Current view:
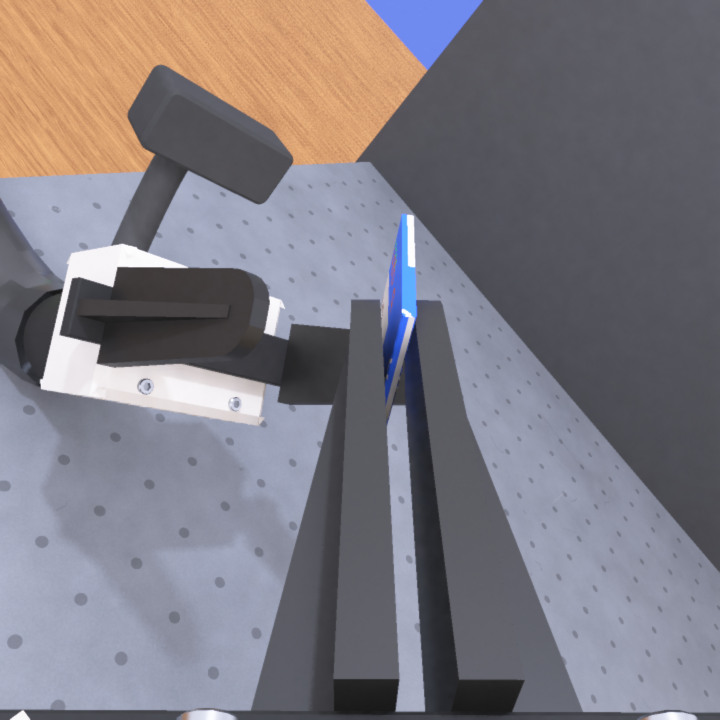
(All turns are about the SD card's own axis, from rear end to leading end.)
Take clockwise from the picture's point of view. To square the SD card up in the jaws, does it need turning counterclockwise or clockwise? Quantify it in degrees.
counterclockwise, 8.6°
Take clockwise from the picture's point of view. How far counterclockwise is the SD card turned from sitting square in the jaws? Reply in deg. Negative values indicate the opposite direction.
-8.6
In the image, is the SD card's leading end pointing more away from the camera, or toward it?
away
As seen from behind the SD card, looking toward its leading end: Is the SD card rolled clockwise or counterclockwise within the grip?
clockwise
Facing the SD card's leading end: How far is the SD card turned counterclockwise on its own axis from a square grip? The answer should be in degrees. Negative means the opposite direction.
8.6
